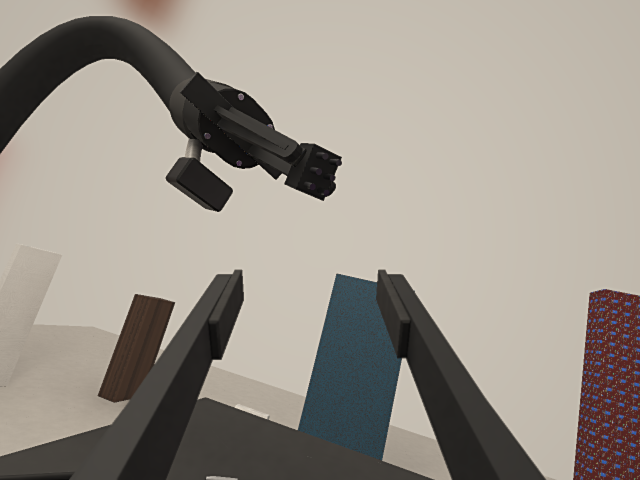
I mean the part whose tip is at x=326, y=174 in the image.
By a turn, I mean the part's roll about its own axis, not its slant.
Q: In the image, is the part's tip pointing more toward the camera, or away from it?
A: toward

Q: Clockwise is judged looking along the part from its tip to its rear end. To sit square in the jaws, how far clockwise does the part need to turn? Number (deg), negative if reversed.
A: 18.1

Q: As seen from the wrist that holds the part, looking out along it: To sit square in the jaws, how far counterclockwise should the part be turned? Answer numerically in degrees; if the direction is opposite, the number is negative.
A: 18.1
